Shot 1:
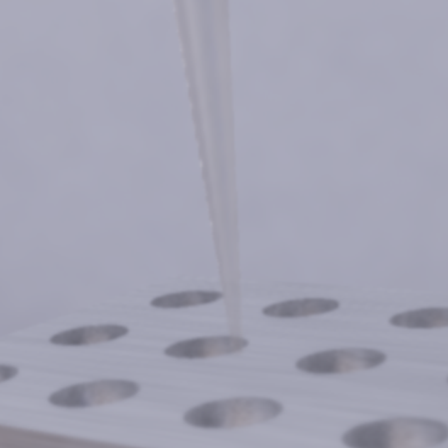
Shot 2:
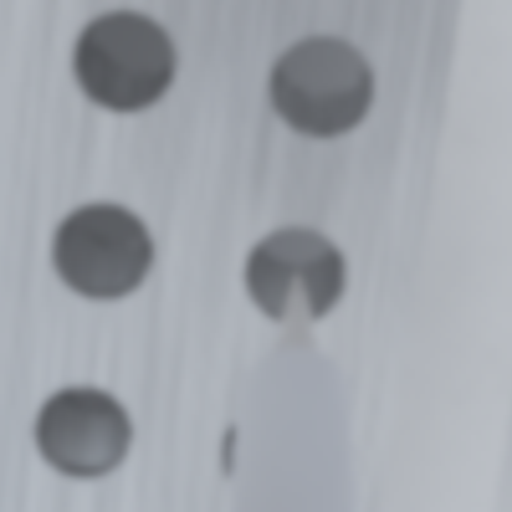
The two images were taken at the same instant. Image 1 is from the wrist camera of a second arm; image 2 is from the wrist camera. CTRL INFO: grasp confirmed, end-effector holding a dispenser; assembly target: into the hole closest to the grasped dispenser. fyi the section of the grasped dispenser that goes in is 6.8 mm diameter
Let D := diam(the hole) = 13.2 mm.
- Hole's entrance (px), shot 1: (233, 412)
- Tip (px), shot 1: (237, 353)
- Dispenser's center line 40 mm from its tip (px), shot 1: (204, 35)
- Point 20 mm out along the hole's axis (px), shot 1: (216, 262)
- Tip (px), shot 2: (297, 279)
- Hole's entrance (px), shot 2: (295, 275)
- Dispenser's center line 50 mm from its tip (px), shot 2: (295, 413)
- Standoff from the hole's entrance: 8.1 mm
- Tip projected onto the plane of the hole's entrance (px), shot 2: (297, 261)
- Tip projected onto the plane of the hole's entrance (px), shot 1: (244, 414)
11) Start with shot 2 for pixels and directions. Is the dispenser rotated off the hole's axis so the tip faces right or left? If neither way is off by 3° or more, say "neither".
neither
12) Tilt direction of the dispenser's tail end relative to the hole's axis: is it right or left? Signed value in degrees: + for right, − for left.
0
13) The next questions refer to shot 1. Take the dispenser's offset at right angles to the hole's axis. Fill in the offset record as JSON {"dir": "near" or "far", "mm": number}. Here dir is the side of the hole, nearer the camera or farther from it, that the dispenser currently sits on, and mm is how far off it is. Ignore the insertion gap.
{"dir": "near", "mm": 1.3}
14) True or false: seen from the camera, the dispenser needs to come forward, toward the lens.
False
